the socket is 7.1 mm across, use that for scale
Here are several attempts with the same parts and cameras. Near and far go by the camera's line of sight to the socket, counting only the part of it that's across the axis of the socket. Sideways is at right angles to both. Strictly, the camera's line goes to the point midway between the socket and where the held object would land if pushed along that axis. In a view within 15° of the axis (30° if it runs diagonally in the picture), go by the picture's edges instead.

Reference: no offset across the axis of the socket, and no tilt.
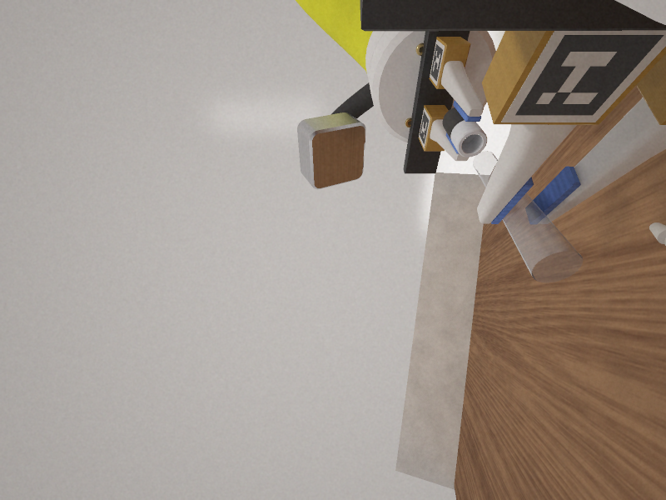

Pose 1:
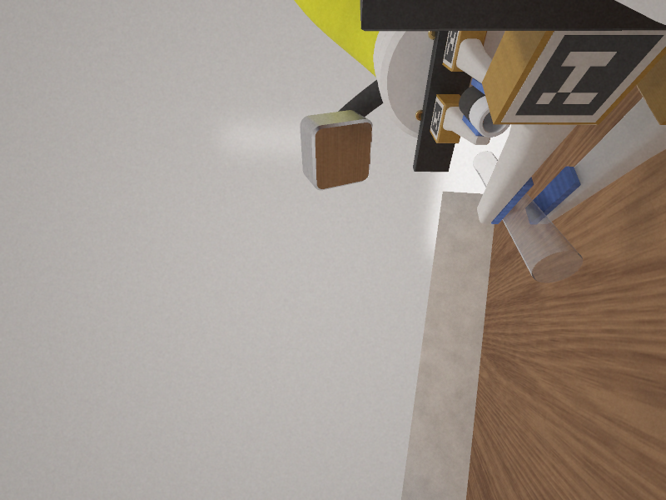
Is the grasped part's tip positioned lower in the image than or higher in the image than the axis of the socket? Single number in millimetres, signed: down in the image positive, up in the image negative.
12
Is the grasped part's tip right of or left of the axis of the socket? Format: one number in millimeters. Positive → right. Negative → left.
-1

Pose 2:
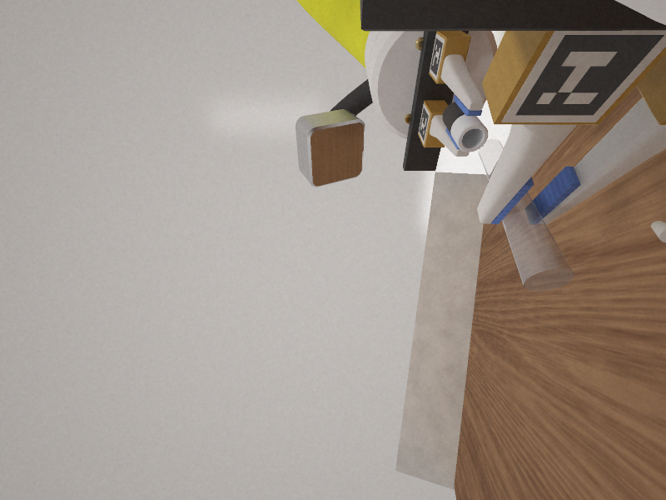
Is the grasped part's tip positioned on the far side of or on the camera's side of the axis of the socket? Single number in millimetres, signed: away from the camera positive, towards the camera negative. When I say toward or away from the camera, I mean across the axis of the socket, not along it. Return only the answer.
-1
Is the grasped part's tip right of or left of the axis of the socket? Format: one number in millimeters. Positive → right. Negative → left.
2

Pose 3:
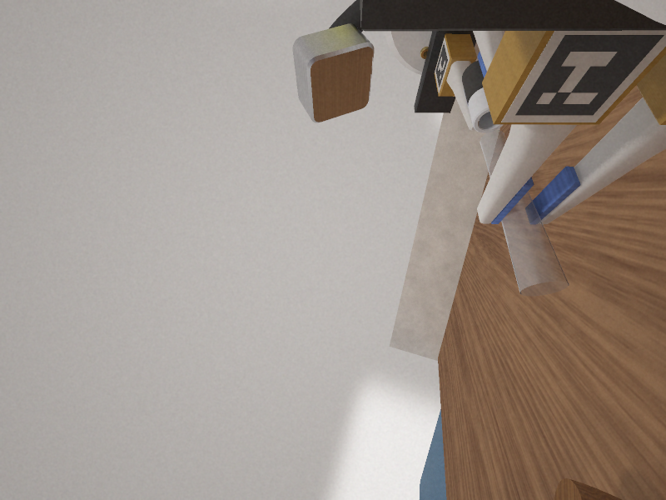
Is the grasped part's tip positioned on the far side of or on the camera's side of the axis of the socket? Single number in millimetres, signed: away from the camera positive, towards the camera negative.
1
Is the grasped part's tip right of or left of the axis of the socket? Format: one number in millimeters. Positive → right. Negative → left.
-1

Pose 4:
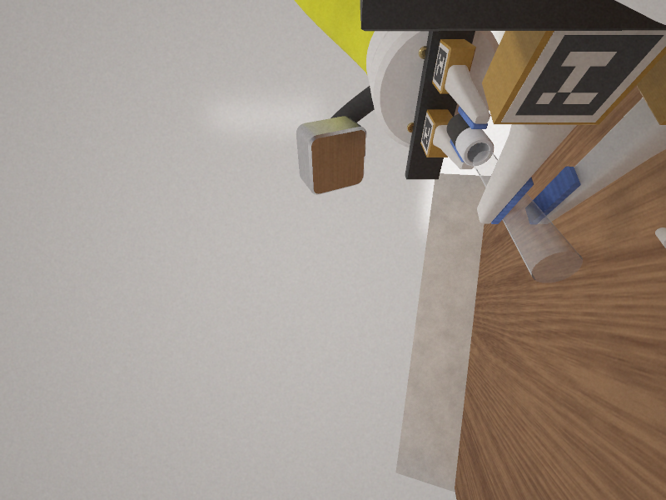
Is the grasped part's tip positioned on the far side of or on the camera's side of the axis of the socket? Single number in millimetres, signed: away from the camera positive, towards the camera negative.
0
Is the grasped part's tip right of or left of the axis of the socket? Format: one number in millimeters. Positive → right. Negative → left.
0

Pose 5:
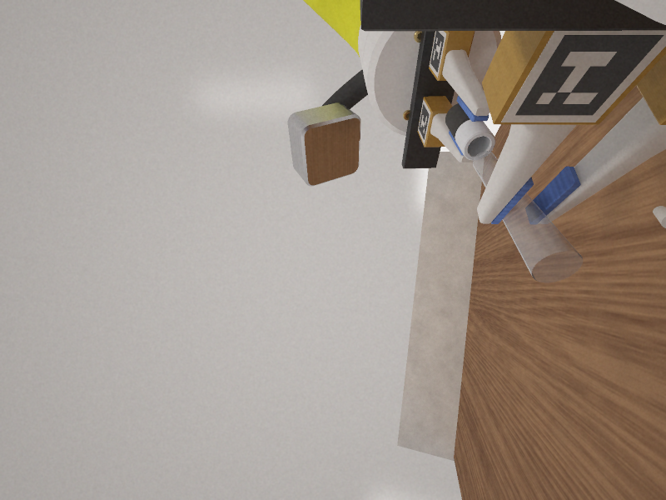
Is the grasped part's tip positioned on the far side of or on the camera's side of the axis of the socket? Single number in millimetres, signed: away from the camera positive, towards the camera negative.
3

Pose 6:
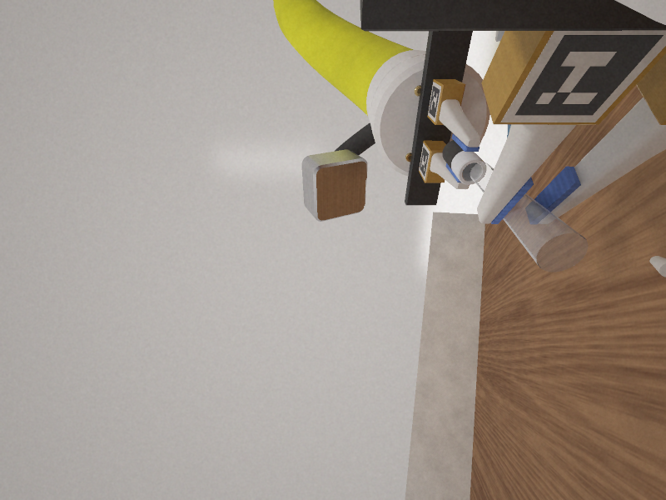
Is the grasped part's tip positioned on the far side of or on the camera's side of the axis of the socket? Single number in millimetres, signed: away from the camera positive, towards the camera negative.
-4

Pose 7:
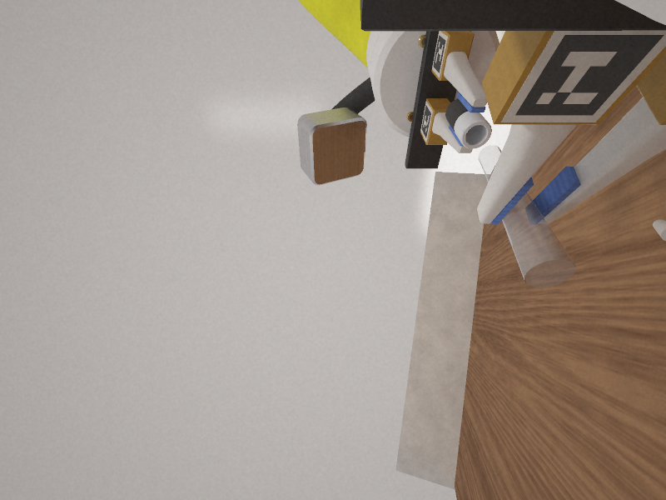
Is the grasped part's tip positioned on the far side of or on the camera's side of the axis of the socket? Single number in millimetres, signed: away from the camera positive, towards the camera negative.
1
